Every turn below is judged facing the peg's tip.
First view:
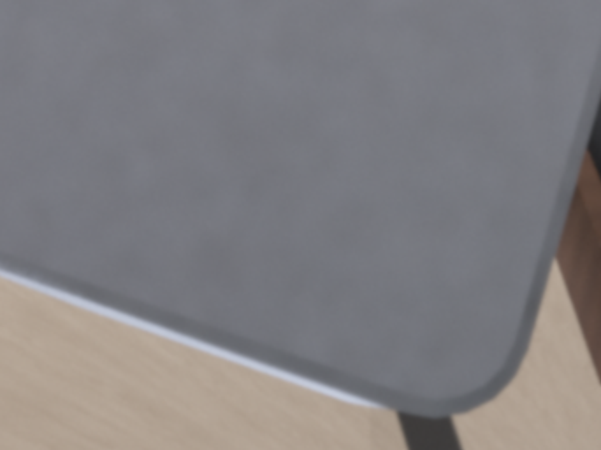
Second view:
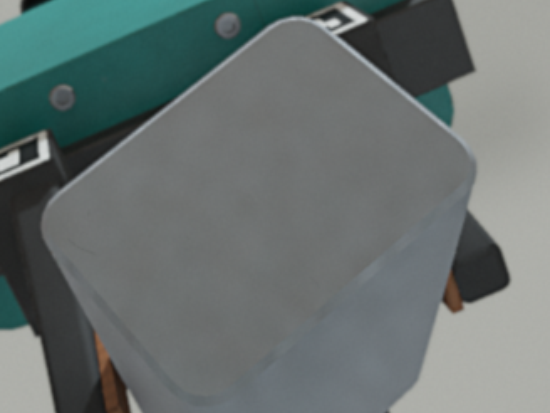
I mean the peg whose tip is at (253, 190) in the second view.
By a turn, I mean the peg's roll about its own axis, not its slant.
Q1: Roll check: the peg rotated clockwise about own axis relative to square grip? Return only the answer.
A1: no
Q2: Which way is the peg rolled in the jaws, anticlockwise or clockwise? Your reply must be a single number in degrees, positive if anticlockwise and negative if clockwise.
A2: 19
